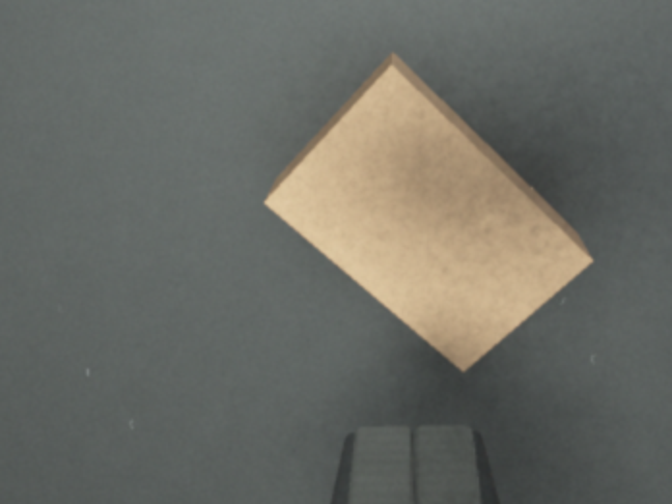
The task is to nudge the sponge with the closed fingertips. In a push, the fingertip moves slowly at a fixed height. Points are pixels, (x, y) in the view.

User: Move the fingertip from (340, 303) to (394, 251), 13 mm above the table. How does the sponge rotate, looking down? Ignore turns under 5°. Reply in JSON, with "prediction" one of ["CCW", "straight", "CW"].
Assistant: {"prediction": "straight"}
